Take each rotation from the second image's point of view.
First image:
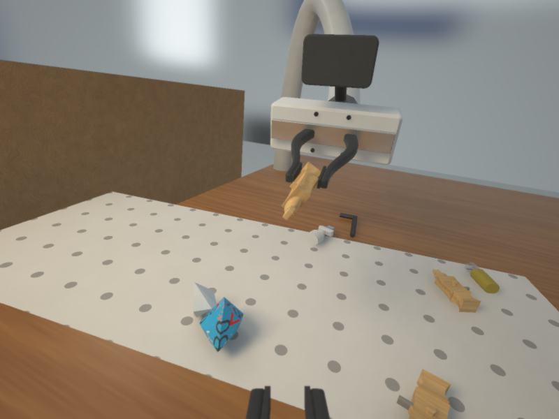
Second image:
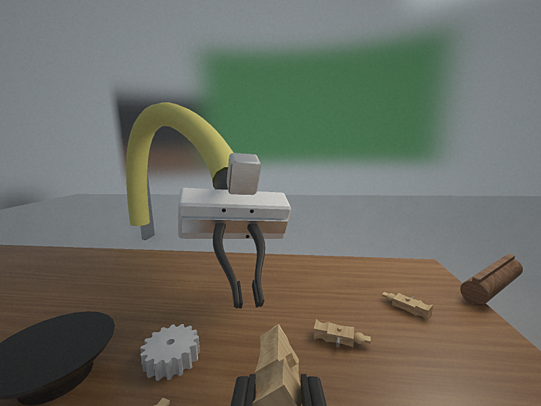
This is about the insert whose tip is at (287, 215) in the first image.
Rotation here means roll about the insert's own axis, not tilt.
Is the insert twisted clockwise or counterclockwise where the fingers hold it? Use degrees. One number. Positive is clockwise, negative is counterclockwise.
-31
